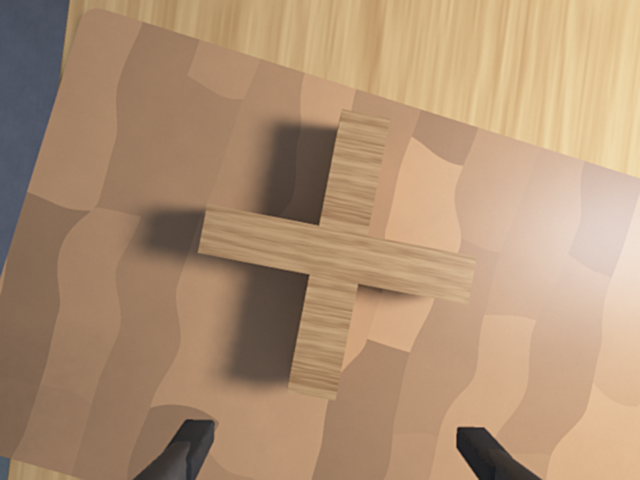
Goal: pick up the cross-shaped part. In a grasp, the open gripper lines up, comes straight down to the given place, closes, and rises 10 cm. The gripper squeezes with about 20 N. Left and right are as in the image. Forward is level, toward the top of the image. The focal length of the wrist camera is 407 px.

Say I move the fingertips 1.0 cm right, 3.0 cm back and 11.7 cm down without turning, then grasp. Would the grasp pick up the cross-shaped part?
No
